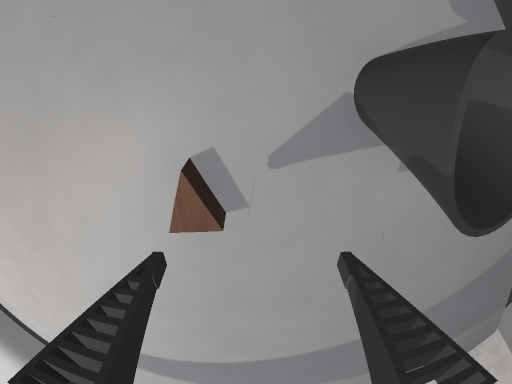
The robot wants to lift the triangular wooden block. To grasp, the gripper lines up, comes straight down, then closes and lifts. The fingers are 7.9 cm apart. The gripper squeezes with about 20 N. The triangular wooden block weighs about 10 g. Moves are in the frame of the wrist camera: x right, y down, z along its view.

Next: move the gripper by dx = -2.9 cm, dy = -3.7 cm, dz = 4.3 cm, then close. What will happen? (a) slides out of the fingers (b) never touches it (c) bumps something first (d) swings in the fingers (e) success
e

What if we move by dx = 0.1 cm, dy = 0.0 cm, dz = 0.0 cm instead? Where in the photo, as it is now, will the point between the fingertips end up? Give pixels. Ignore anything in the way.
[253, 261]

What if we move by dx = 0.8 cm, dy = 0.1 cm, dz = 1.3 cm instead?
[268, 256]

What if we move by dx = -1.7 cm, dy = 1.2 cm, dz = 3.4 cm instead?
[224, 264]
